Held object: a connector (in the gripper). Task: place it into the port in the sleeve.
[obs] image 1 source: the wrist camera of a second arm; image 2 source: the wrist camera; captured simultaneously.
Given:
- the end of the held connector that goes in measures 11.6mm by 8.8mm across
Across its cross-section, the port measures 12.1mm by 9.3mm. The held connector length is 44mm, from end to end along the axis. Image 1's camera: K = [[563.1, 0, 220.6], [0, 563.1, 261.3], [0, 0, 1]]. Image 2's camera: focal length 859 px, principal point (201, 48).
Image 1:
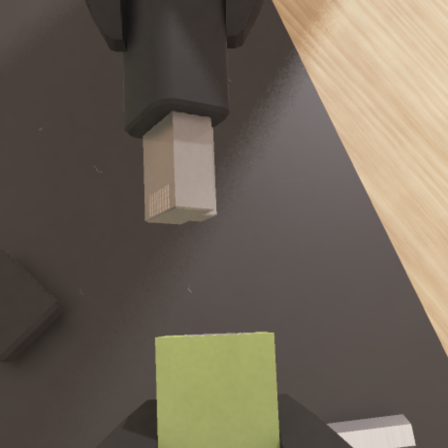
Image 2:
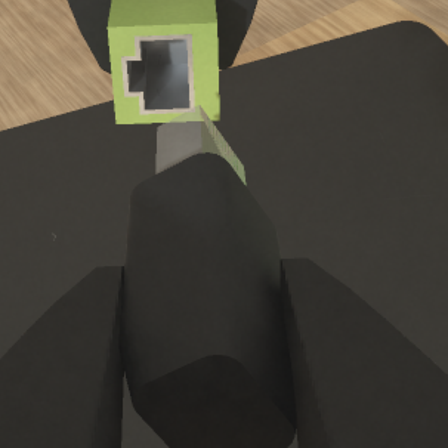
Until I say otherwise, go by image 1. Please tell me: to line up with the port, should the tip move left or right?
right

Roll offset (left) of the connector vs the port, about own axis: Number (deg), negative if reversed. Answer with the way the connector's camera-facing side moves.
-29

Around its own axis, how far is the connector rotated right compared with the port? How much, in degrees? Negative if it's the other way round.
29

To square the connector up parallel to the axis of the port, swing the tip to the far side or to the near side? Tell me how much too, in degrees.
0°

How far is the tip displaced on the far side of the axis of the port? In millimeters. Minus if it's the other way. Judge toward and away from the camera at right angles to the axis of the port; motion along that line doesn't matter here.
1.1

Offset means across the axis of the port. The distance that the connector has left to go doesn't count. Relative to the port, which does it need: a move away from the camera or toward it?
toward
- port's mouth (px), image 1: (214, 334)
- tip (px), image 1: (178, 216)
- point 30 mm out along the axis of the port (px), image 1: (207, 144)
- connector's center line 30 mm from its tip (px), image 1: (172, 38)
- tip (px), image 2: (201, 146)
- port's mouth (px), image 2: (165, 75)
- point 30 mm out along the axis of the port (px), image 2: (162, 192)
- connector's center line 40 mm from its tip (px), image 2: (213, 384)
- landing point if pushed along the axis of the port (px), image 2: (197, 79)
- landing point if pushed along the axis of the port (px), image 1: (182, 335)

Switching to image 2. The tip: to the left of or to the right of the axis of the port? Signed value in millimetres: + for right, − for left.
5.0

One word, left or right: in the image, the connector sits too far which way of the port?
right
